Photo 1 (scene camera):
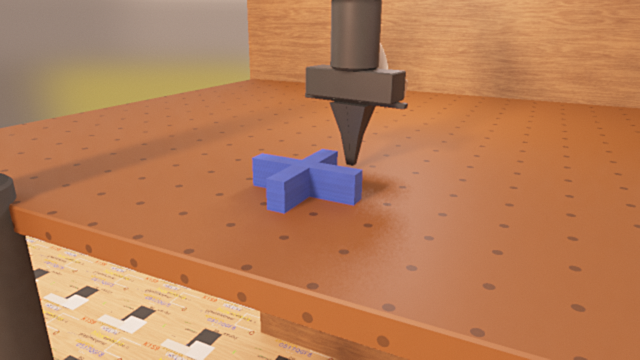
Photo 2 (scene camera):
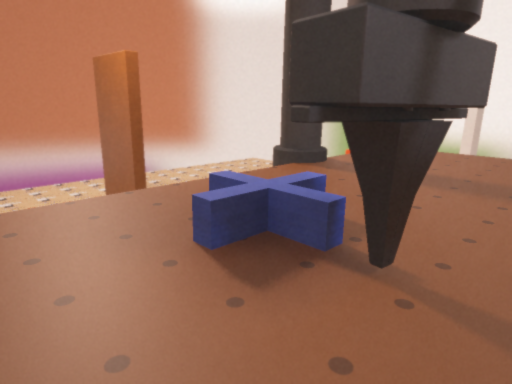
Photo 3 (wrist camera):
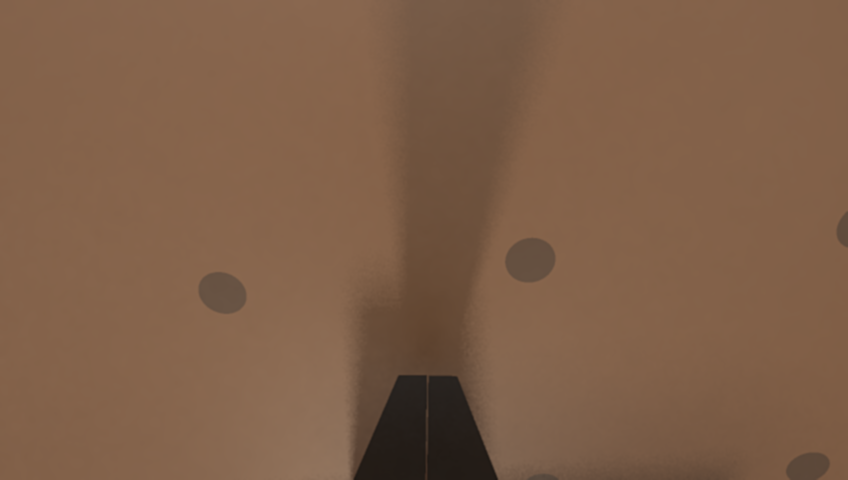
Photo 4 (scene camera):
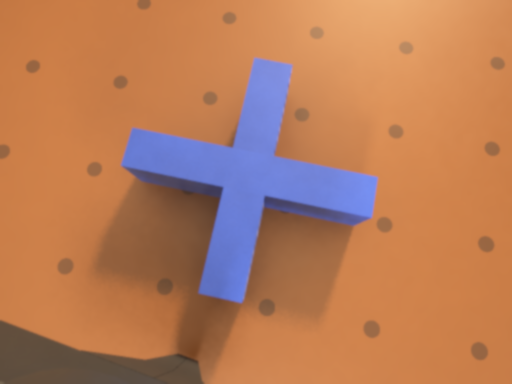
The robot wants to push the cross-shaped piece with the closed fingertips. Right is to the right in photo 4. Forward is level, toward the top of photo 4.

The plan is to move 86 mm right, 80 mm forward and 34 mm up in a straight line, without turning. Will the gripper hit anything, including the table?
Yes.
